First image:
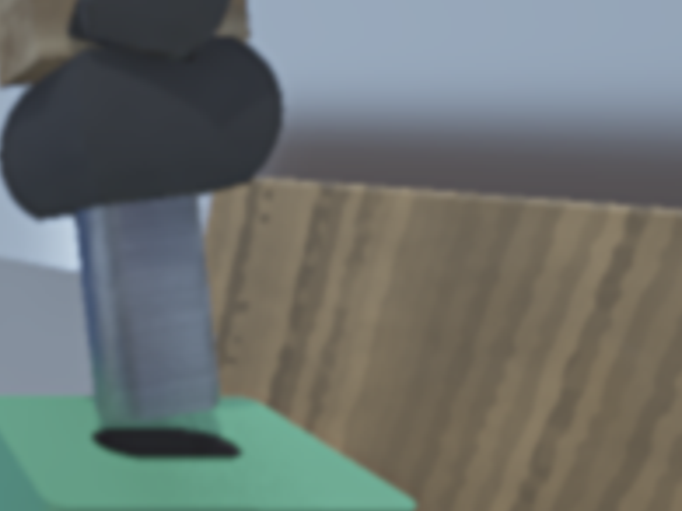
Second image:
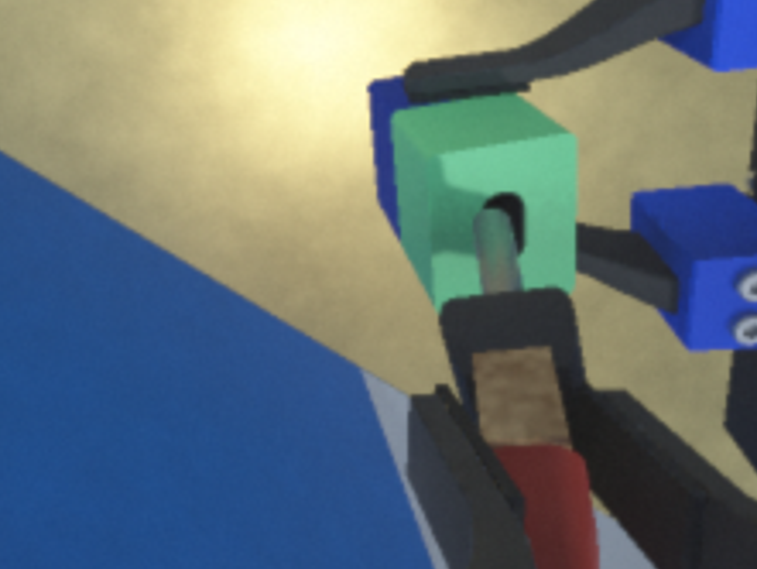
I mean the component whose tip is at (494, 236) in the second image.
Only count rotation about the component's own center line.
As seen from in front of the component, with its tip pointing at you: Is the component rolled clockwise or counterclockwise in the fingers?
clockwise
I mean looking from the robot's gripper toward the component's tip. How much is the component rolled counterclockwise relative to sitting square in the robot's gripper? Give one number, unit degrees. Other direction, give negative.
20
